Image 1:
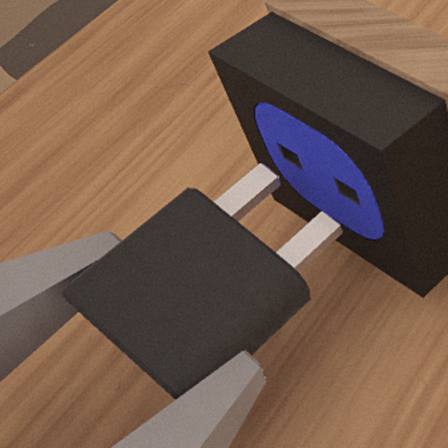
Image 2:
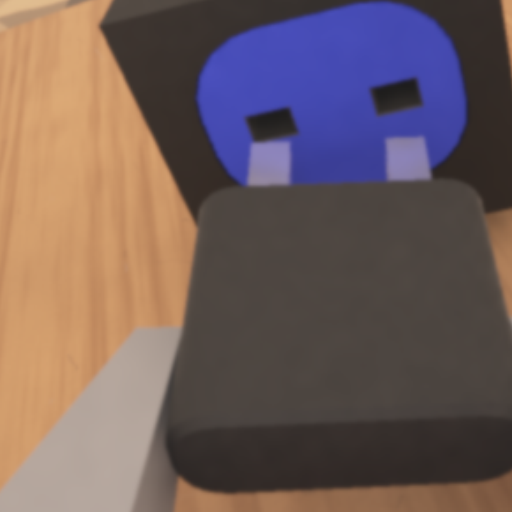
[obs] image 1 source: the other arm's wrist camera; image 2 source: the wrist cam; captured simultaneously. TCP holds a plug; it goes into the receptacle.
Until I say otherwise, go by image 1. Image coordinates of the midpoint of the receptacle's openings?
(318, 173)
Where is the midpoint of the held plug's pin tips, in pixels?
(302, 196)
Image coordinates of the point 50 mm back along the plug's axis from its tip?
(143, 336)
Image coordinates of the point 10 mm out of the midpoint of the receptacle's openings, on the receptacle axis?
(288, 196)
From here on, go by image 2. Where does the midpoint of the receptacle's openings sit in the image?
(333, 111)
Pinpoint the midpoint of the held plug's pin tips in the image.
(338, 147)
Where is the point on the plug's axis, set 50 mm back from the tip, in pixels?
(349, 415)
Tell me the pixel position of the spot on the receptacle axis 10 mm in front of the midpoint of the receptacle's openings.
(334, 144)
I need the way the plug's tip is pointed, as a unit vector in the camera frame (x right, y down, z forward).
[-0.04, -0.66, 0.75]
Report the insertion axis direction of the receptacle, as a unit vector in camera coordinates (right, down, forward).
[-0.03, -0.59, 0.80]
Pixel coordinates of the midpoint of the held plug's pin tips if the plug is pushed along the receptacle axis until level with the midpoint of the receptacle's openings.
(337, 126)
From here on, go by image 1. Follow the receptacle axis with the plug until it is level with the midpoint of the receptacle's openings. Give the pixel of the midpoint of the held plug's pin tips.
(321, 182)
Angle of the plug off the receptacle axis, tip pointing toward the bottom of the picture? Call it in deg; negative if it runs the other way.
-3
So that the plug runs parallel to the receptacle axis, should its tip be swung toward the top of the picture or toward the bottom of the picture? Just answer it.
down
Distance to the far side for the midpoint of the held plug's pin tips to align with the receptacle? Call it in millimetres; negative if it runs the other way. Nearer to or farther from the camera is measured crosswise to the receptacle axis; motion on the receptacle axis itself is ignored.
-2
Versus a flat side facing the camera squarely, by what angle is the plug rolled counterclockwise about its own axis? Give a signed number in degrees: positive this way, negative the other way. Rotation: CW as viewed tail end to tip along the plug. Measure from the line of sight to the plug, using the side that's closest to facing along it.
30
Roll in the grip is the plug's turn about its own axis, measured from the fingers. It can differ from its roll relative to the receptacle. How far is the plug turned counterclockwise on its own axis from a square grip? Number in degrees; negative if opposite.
0
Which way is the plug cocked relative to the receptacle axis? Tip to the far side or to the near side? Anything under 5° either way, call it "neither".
neither
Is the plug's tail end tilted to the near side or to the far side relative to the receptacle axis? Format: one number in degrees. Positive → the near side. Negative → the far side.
-4
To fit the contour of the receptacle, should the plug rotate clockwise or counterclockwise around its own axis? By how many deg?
counterclockwise, 13°
